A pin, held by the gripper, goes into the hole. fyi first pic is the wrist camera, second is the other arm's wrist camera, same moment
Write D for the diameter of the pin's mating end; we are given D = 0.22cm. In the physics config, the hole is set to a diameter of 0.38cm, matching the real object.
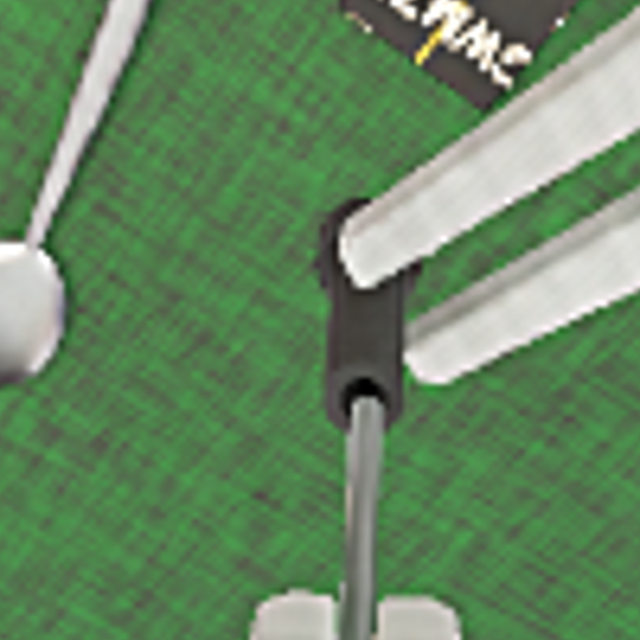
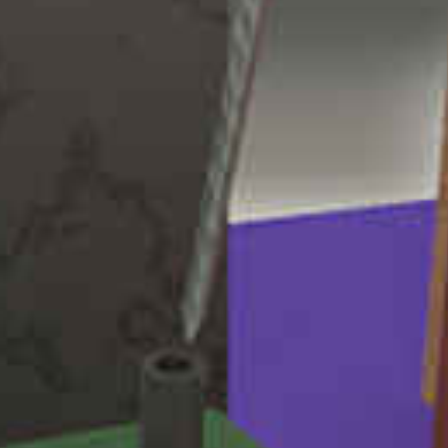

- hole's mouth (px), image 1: (363, 400)
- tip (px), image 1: (367, 397)
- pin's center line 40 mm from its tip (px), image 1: (358, 599)
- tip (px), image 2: (187, 343)
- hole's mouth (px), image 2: (173, 364)
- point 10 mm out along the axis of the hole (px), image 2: (177, 266)
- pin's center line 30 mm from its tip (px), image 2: (253, 12)
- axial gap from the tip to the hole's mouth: 2.9 mm
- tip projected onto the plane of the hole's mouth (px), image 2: (186, 370)
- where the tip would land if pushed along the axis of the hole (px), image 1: (367, 380)
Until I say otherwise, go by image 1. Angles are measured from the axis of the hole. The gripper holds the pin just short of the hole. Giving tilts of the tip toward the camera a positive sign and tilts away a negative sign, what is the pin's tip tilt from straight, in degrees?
-9°
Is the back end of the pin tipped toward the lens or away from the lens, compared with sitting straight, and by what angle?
Toward the lens, 9°
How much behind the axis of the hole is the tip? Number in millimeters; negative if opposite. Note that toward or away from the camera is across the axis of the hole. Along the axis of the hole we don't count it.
-1.7
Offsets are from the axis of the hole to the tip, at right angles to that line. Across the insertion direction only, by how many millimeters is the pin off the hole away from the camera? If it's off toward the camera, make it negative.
-1.7 mm
